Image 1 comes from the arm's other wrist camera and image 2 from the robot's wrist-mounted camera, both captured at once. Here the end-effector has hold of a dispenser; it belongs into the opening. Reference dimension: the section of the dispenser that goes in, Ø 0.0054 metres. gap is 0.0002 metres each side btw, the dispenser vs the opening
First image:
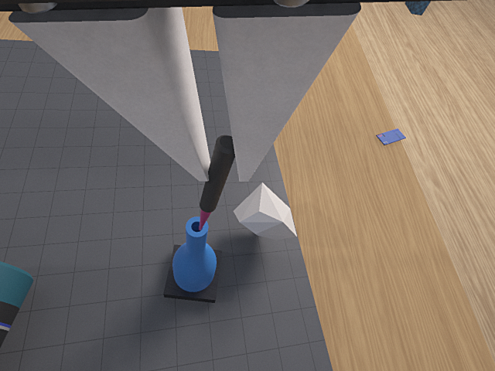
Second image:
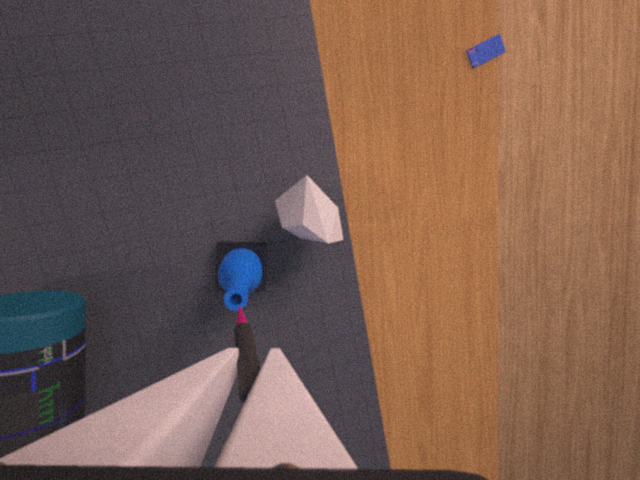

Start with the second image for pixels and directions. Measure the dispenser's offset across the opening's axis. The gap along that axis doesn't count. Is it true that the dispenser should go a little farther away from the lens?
No
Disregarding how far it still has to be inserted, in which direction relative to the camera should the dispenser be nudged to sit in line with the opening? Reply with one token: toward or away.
toward
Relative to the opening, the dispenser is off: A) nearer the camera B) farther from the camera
B
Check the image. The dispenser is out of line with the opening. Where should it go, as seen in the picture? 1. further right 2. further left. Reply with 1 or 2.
2
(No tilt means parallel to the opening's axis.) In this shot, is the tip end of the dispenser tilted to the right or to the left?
It's tilted to the left.
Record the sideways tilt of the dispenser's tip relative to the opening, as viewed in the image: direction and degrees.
Left, 5°
